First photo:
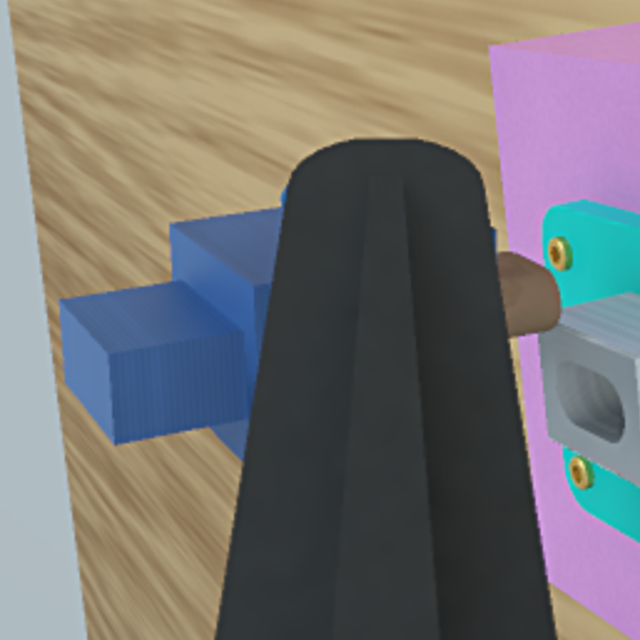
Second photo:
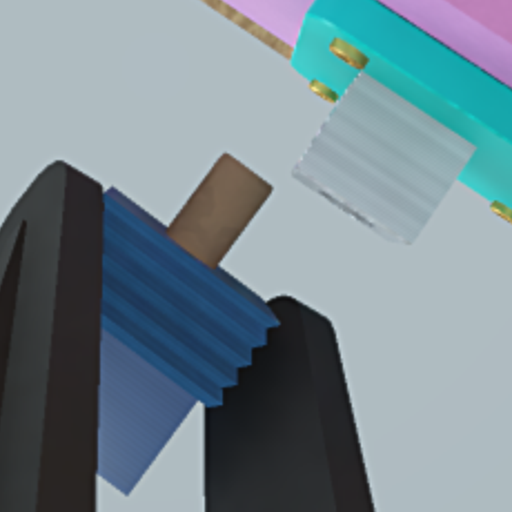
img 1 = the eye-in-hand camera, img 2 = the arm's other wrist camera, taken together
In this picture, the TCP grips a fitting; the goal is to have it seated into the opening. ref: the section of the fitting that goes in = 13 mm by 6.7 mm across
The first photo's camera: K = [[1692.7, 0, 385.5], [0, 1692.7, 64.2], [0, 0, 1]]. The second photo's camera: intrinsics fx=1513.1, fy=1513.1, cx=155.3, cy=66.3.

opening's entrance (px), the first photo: (589,400)
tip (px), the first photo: (531,289)
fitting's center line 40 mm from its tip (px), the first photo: (156,356)
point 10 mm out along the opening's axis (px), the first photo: (502,423)
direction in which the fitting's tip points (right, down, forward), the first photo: [0.91, -0.10, 0.40]
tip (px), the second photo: (248,169)
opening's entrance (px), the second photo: (345,208)
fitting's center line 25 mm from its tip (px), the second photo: (114,351)
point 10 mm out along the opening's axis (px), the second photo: (293,286)
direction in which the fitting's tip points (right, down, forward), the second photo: [0.60, -0.80, 0.04]
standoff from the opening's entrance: 0.22 cm
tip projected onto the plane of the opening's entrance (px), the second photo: (259,153)
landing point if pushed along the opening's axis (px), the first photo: (550,285)
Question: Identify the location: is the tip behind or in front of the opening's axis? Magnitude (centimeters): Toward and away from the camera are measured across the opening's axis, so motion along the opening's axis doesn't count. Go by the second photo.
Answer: behind, 0.56 cm
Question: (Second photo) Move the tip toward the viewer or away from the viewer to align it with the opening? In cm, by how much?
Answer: toward, 0.56 cm
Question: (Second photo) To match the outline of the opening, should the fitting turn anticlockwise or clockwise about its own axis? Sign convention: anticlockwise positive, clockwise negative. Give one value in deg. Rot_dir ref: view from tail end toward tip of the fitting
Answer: 3.9
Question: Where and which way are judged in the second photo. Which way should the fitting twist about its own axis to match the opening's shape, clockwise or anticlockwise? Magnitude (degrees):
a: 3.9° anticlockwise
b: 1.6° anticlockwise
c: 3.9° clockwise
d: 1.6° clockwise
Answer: a
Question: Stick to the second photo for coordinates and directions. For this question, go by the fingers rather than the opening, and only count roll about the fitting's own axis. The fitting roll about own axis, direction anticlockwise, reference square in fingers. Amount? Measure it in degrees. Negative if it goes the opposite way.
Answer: 17.1
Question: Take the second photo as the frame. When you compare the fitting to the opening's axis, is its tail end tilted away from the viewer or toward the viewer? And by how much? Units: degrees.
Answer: away, 0.1°
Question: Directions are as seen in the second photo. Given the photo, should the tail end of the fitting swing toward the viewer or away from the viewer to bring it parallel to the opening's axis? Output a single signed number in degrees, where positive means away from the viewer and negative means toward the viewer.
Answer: -0.1
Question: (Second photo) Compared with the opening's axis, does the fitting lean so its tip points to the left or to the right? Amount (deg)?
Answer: right, 2.5°
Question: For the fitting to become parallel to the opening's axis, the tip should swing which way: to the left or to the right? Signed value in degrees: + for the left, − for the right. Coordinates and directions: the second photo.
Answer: 2.5
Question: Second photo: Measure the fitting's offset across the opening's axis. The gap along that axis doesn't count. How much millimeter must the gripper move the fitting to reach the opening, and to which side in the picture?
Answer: 11.1 mm to the right
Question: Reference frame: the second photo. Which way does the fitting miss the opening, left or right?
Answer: left
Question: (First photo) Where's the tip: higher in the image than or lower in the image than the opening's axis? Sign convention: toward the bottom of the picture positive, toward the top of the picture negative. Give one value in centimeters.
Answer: -1.22
